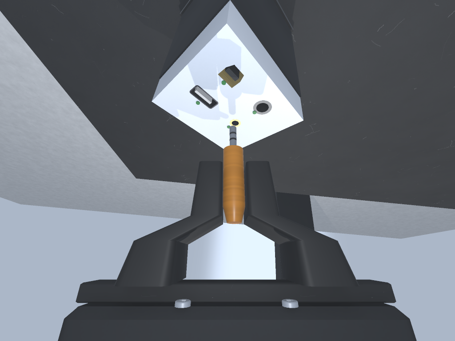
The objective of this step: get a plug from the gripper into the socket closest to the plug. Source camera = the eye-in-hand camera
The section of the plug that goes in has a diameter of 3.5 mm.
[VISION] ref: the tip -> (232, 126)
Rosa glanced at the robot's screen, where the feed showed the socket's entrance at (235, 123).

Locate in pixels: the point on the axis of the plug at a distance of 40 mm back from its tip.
(233, 202)
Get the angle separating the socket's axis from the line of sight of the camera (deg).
48°
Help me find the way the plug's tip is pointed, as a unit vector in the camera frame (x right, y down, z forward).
[0.00, -0.91, 0.41]
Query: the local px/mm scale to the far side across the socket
1.3
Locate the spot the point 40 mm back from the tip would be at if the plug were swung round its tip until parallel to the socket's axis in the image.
(227, 199)
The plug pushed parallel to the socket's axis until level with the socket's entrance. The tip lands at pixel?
(233, 119)
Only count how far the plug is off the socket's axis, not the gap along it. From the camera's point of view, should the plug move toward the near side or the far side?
Toward the far side.
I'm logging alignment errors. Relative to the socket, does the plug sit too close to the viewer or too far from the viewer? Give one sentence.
It sits too close to the viewer.
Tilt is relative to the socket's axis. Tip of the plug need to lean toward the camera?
No
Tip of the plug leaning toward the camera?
Yes
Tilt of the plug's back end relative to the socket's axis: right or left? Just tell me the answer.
Right
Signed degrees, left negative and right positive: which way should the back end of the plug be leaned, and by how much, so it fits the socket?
-4°
